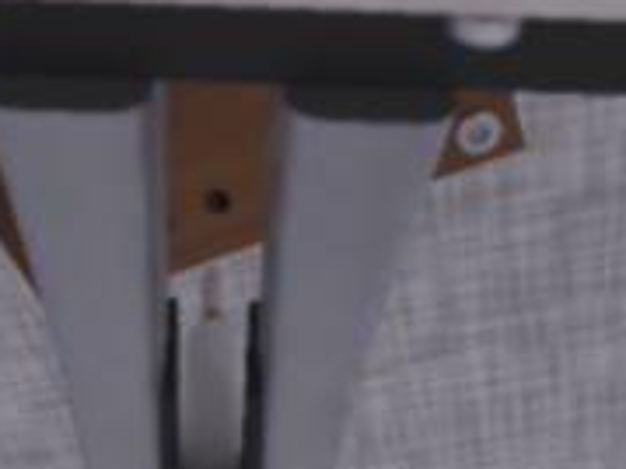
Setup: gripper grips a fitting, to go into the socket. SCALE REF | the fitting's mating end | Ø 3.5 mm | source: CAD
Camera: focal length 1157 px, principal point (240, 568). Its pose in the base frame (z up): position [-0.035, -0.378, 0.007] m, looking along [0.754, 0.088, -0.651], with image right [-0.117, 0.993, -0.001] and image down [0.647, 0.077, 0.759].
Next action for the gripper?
It's lined up and straight, so slide it straight in.

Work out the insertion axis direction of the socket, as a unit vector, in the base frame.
[0.00, 0.00, -1.00]

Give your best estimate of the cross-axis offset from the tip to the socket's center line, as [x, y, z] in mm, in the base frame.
[0.0, 0.0, 0.0]

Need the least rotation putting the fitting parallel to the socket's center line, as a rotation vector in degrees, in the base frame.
[0, 0, 0]
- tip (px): (215, 278)
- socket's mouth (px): (217, 202)
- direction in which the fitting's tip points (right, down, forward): [0.00, -0.76, 0.65]
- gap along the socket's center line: 18.0 mm
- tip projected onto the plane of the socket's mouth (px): (217, 202)
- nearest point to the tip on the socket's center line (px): (215, 278)
